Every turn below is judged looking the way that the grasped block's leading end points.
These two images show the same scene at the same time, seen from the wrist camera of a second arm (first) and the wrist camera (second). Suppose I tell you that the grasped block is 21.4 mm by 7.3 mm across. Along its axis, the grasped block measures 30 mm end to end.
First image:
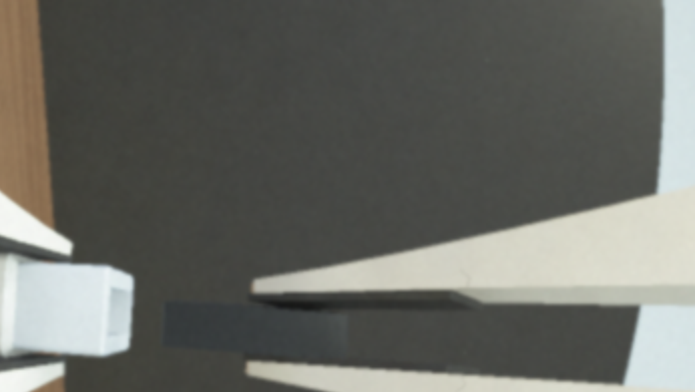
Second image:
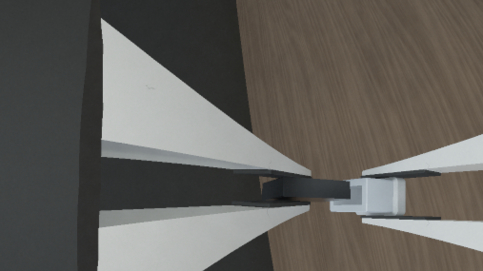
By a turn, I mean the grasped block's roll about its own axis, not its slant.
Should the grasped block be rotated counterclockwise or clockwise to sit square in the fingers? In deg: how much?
7 degrees clockwise
